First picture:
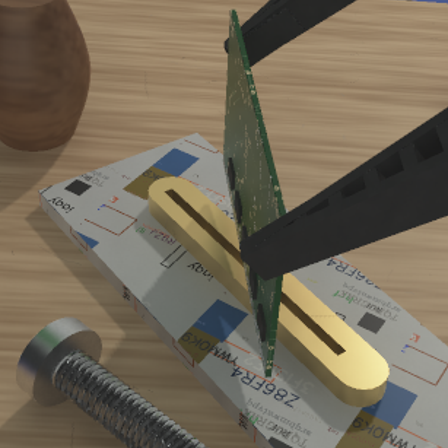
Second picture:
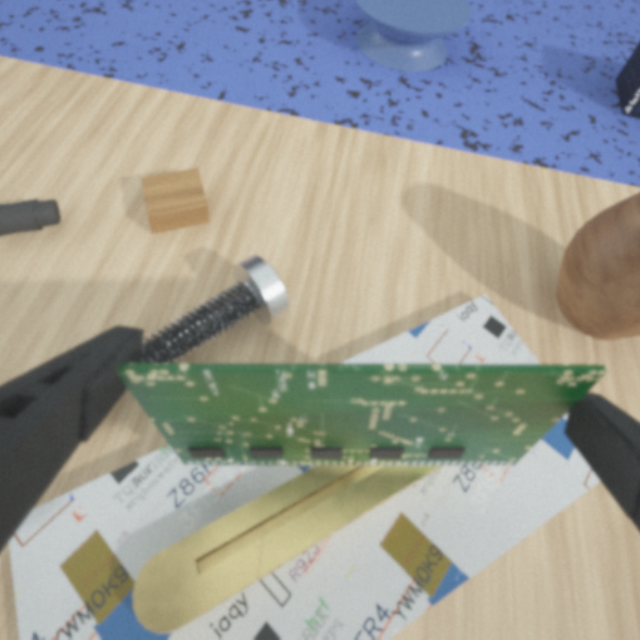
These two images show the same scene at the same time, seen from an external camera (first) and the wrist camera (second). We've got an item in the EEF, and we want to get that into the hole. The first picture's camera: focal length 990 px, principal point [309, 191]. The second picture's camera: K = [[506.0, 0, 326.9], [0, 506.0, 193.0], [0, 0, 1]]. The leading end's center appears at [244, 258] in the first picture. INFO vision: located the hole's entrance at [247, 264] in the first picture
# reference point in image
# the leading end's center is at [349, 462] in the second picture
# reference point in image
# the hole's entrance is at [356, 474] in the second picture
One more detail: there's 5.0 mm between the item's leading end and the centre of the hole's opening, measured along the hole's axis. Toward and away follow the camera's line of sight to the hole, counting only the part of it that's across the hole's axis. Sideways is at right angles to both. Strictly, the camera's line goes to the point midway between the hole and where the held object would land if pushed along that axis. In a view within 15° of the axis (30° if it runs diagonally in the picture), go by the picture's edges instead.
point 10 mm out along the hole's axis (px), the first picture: [249, 239]
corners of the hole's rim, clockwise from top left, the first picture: [164, 192], [173, 189], [345, 349], [336, 354]
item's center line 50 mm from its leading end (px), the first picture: [254, 127]
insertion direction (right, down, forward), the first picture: [-0.09, 0.79, 0.61]
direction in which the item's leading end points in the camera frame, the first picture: [-0.10, 0.72, 0.69]
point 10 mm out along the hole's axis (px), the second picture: [362, 464]
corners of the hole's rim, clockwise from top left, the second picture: [196, 558], [476, 398], [483, 407], [201, 573]
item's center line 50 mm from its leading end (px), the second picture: [359, 385]
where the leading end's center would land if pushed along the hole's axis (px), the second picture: [346, 467]
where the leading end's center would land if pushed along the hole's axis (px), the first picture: [243, 271]
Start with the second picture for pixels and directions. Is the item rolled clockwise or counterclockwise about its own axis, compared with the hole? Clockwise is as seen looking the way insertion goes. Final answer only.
clockwise
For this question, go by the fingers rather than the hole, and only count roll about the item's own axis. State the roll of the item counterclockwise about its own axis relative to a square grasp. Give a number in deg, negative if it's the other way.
6
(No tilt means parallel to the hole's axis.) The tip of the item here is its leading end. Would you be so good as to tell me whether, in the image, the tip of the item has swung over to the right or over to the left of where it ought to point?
It has swung 5° over to the right.
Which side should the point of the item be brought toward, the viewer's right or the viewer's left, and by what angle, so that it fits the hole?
The viewer's left, 5°
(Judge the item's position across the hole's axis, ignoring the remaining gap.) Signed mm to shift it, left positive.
-3.0 mm
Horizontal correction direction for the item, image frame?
right
